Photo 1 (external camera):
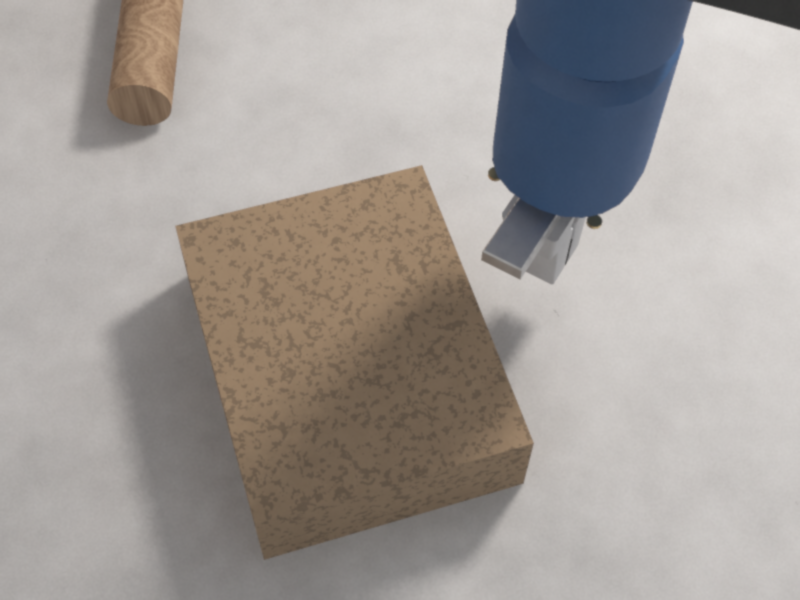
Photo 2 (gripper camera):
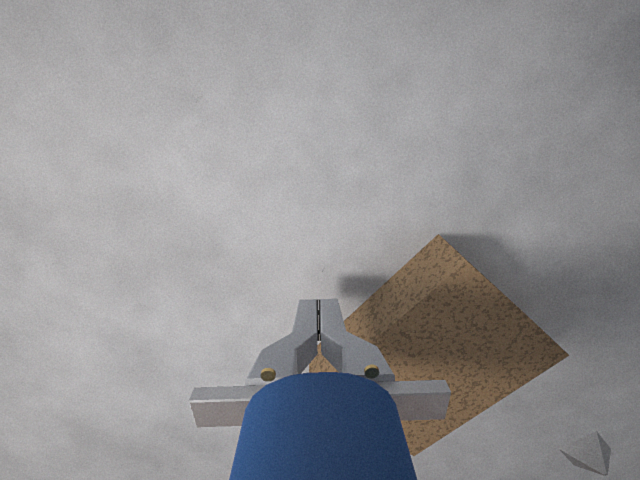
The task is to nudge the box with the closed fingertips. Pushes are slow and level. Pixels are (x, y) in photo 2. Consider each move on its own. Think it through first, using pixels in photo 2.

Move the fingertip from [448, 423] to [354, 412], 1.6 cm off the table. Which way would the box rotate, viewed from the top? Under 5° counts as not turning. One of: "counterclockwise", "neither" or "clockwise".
Center of mass: [425, 353]
Looking along the push, its line passes 6.3 cm left of the center of mass.
Pushing on the left turns it clockwise.
Answer: clockwise

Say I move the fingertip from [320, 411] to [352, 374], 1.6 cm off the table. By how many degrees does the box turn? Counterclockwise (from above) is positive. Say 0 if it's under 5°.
Center of mass: [425, 353]
Looking along the push, its line passes 3.0 cm left of the center of mass.
Pushing on the left turns it clockwise.
Answer: -10

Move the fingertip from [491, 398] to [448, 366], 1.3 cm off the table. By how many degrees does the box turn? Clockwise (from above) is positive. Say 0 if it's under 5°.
Center of mass: [425, 353]
The line of the push goes through the center of mass.
That leaves almost no lever to turn it.
Answer: 0
